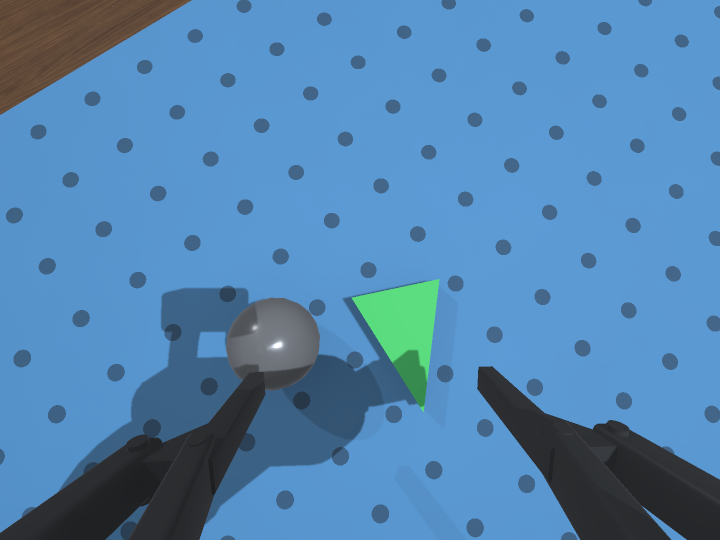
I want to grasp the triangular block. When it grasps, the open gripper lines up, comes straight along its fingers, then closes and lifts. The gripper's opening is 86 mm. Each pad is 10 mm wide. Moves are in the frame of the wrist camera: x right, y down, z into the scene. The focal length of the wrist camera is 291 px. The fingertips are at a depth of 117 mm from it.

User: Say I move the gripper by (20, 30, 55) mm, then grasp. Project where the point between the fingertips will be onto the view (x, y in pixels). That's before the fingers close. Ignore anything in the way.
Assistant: (402, 396)

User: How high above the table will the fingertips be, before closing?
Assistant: 4 mm

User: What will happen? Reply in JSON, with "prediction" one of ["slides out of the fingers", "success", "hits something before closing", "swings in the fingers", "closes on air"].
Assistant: {"prediction": "success"}
